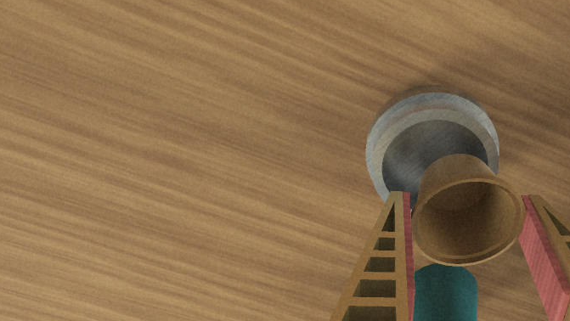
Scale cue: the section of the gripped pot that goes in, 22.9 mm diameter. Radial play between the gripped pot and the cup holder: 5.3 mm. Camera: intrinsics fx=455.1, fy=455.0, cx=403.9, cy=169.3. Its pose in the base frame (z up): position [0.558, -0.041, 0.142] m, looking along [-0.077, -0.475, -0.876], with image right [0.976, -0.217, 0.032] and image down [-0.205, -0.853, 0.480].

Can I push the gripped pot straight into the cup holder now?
Not yet. Tilt the gripped pot's rear end 8° toward the camera, pivoting on its leading end. Shift the gripped pot 5 mm left and 6 mm toward the camera. Then guide it straight in.
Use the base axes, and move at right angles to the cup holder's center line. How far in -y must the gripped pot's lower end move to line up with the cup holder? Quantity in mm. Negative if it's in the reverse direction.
-6
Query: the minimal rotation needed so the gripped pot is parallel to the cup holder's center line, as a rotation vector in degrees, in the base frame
[-8, -2, 0]
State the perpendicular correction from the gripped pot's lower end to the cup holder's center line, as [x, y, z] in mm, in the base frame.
[-5.3, 5.7, 0.0]
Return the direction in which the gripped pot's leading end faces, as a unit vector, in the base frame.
[-0.04, 0.13, -0.99]
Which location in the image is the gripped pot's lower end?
[455, 183]
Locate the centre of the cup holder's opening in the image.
[434, 169]
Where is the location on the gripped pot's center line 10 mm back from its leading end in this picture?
[461, 203]
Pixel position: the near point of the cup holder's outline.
[423, 121]
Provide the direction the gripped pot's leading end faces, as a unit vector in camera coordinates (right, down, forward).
[-0.09, -0.58, 0.81]
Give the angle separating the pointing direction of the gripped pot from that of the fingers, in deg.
7°
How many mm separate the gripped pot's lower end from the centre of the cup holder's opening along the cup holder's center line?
2 mm
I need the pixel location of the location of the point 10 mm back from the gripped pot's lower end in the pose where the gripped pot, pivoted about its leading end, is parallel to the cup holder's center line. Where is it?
[459, 200]
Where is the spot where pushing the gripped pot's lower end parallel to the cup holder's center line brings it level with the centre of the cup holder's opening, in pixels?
[454, 180]
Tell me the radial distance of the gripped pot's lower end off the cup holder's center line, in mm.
8 mm
